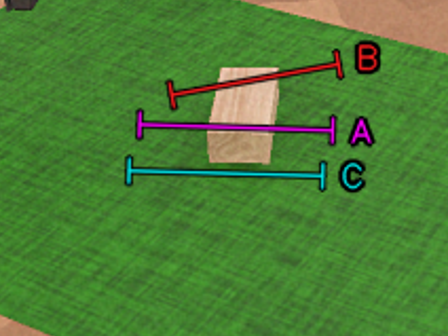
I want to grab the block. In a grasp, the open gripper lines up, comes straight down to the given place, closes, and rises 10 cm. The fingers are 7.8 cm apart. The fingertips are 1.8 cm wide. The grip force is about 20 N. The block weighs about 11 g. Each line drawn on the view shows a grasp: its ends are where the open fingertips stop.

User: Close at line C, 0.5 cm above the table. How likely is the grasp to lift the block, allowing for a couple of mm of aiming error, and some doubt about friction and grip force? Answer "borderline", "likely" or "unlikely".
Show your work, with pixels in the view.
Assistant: Open fingertips: [129, 170] and [322, 175]
Way in: clear.
Between the pads: nothing. They close 0.6 cm to the side of it.
Answer: unlikely
